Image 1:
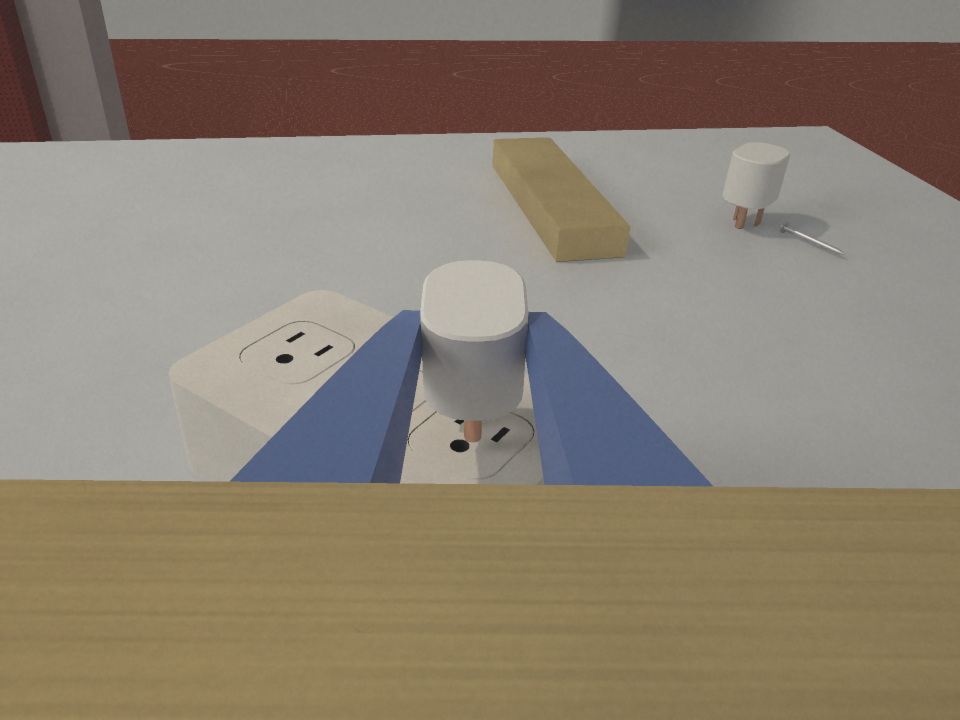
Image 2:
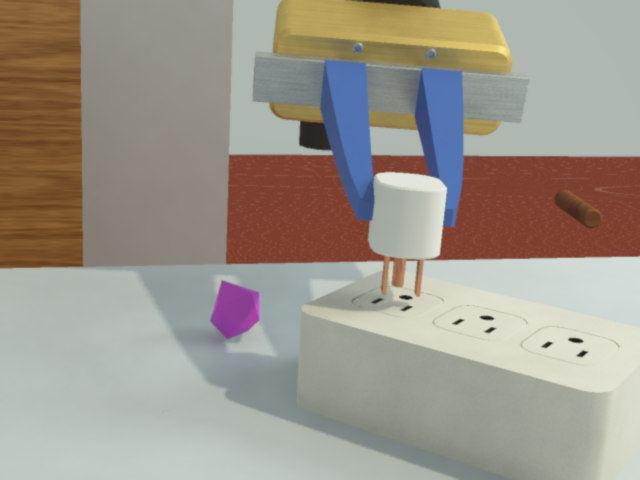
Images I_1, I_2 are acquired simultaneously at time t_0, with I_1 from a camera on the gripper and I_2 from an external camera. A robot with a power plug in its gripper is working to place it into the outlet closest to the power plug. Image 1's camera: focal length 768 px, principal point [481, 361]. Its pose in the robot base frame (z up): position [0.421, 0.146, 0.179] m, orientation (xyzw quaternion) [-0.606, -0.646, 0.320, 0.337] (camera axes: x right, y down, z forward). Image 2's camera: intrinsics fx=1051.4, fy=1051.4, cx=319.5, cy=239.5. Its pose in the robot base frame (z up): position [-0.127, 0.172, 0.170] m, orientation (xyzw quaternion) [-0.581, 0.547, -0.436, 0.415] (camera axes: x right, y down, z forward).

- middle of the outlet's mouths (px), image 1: [471, 434]
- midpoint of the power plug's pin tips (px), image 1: [473, 423]
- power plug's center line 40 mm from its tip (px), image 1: [474, 304]
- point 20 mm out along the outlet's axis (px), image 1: [474, 377]
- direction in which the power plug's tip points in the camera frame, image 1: [-0.02, 0.79, 0.62]
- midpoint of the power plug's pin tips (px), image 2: [398, 290]
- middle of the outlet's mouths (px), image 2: [398, 301]
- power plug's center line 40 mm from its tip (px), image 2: [409, 187]
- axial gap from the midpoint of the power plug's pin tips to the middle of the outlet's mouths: 4.4 mm
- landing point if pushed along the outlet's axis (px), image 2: [398, 301]
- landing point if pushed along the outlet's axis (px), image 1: [472, 435]
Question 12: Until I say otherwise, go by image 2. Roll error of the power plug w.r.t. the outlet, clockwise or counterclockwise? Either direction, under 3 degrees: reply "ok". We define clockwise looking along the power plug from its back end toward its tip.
counterclockwise
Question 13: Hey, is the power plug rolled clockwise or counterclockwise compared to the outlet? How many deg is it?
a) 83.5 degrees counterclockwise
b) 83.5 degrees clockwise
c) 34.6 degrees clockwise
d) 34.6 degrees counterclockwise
d
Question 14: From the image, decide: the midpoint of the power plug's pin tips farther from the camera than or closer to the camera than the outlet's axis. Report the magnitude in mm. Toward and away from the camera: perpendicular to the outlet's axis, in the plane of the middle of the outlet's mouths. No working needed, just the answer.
farther, 0.1 mm
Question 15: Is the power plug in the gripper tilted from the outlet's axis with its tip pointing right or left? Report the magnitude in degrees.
left, 1.4 degrees
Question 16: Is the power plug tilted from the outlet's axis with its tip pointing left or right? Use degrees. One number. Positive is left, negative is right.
1.4
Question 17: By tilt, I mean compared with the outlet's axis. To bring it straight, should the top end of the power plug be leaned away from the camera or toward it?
Lean it 3.7 degrees toward the camera.
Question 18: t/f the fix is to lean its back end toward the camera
true
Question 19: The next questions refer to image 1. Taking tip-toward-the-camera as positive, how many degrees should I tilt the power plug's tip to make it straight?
3.5 degrees
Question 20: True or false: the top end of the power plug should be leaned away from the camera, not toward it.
True
